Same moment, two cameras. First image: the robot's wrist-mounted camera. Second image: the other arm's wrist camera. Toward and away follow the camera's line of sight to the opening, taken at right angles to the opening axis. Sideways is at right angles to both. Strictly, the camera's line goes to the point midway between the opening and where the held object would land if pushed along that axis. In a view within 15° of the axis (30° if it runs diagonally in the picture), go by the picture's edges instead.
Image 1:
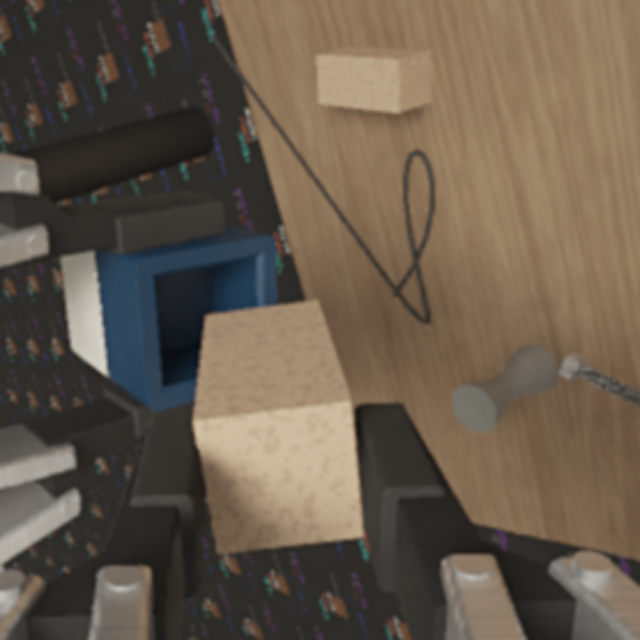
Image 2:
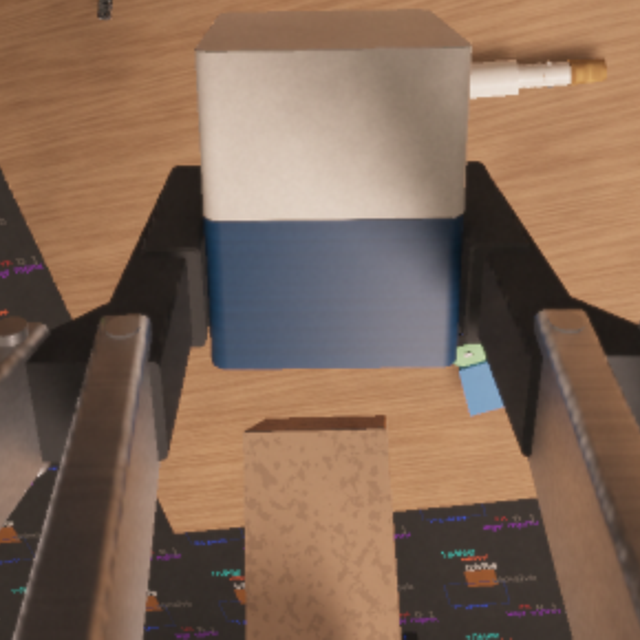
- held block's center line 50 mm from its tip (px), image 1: [278, 449]
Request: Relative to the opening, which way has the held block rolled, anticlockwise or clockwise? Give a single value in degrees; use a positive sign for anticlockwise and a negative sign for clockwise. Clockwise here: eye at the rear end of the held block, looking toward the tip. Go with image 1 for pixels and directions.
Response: +6
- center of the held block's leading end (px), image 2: [319, 422]
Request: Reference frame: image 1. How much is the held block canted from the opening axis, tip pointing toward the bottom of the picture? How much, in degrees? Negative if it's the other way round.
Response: -17
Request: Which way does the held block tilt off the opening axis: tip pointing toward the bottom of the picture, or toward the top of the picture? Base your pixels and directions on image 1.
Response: up
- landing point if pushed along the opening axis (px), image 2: [318, 305]
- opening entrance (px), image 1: [213, 323]
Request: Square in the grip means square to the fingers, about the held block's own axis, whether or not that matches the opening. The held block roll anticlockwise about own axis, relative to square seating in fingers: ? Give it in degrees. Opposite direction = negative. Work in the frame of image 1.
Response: +6
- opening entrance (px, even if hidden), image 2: [329, 305]
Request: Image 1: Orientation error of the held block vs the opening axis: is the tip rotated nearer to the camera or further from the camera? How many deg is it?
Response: further, 28 degrees
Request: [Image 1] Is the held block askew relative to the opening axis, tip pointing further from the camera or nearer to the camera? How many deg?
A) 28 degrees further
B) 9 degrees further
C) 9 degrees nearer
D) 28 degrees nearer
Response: A
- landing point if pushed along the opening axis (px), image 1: [213, 330]
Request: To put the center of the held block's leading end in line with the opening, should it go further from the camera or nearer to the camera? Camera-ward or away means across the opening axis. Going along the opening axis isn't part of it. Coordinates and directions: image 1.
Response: nearer
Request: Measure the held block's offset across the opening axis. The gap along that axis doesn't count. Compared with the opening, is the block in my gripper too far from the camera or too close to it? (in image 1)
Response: It's too far from the camera.
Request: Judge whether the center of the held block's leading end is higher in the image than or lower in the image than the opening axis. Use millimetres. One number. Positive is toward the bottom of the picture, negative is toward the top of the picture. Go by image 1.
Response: +1.8
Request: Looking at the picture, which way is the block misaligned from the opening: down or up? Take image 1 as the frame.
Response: Down
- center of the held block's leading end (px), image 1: [268, 359]
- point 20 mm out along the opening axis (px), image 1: [252, 343]
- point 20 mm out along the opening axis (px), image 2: [329, 391]
